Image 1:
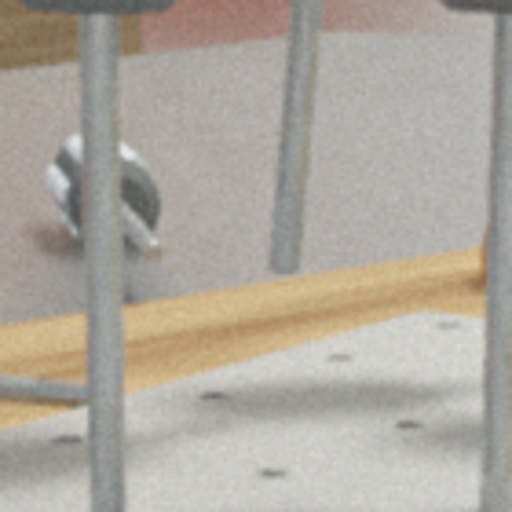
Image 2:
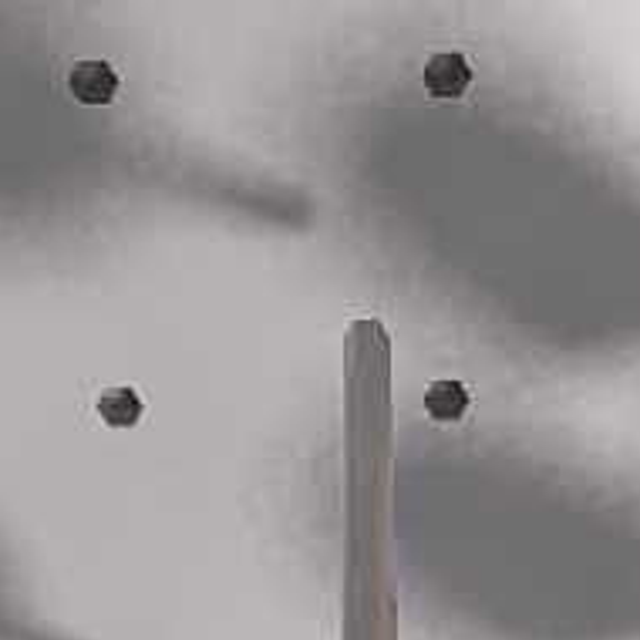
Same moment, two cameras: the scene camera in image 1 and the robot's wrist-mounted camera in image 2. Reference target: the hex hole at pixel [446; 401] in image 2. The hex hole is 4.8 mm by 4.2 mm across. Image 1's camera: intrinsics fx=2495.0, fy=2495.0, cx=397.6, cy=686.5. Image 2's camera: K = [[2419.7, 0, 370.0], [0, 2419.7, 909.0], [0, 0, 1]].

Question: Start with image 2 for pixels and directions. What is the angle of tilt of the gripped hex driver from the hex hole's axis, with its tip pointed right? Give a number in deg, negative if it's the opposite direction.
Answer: 1
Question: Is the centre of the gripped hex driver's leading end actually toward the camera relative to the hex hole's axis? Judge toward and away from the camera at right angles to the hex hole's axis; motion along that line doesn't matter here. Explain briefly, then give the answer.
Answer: Image 2: tip at (366, 336), hex hole at (446, 401)
Image 1: tip at (283, 271), hex hole at (408, 424)
Let g be the gap along the axis, d the offset away from image 2's camera, and s the offset to the right in image 2
s ≈ -7.3 mm
In image 2 it looks -6.5 mm out along the axis: 0.39 g + 0.92 d + 0.03 s = -6.5
In image 1 it looks 20.2 mm out along the axis: 0.97 g - 0.1 d + 0.2 s = 20.2
Solving: g = 20.7 mm, d = -15.6 mm
=> yes
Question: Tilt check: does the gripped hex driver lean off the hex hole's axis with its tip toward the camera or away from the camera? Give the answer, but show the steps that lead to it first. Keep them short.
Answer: Tip at (366, 336)
30 mm back along its center line: (368, 508)
If it were straight, that would be at (370, 473)
The difference has a component of 35.2 px away from the camera
At about 11.23 px/mm, that's 35.2 / 11.23 = 3.1 mm
Its tail end leans asin(3.1 / 30) = 6° that way, so its tip points toward the camera
=> toward
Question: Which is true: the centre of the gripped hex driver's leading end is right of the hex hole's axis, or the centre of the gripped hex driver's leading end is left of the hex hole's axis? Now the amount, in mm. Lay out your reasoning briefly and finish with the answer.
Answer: Tip at (366, 336), hex hole at (446, 401)
Gap along the axis ≈ 20.6 mm
Pushed straight in, it lands at (364, 258)
Its miss has a component of 72.4 px left
Scale that way ≈ 9.95 px/mm
Offset = 72.4 / 9.95 = 7.3 mm
=> left, 7.3 mm
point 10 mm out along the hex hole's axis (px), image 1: (409, 352)
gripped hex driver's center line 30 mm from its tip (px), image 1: (303, 45)
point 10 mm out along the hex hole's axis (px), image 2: (450, 441)
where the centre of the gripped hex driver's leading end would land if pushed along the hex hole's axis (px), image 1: (283, 420)
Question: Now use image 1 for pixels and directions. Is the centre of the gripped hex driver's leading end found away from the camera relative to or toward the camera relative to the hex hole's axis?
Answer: away
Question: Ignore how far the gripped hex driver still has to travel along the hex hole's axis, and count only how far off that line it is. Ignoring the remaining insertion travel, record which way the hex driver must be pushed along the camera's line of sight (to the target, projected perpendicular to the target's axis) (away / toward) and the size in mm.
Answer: Toward, 1.3 mm
